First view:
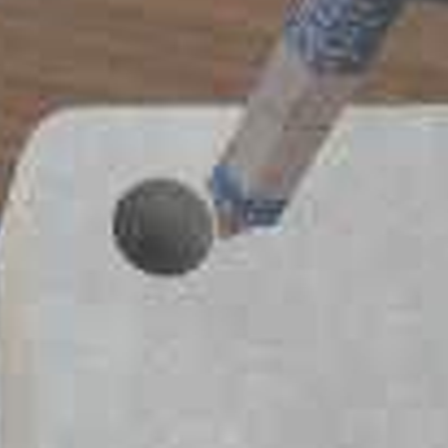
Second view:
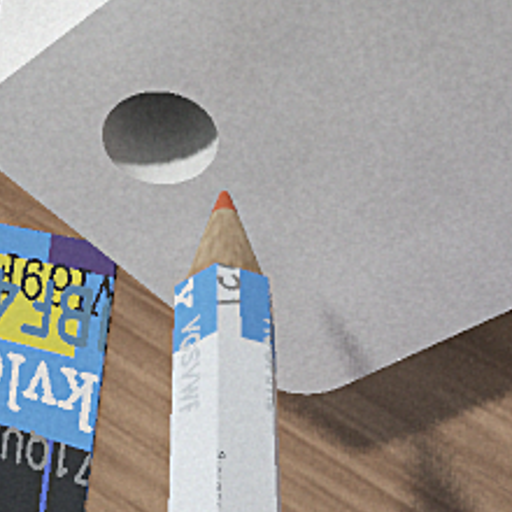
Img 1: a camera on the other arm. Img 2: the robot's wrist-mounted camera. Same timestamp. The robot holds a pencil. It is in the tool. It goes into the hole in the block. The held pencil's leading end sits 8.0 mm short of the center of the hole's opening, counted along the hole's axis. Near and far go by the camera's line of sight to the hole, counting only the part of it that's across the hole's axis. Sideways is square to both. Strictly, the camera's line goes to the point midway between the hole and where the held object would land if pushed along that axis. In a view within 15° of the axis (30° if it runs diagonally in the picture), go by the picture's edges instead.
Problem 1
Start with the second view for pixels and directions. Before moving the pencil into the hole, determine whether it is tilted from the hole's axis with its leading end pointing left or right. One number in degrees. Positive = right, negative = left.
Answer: -0.7
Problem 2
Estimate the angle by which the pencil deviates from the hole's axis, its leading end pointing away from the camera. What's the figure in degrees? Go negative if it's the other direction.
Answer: 0.5
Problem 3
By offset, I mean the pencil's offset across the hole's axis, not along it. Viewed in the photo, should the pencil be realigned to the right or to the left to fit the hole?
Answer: Left
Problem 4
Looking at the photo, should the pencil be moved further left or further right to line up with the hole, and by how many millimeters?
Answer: Further left, 6.5 mm
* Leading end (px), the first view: (224, 235)
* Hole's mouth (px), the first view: (163, 227)
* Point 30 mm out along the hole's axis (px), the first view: (210, 122)
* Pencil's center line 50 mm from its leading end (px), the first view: (326, 45)
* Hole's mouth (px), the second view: (160, 139)
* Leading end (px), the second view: (224, 194)
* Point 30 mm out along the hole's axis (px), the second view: (146, 374)
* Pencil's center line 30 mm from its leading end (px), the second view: (226, 449)
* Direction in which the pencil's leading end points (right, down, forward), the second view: [-0.02, -0.82, 0.57]
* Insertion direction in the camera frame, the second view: [-0.01, -0.83, 0.56]
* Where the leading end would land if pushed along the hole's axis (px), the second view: (224, 139)
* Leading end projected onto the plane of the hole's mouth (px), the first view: (211, 260)
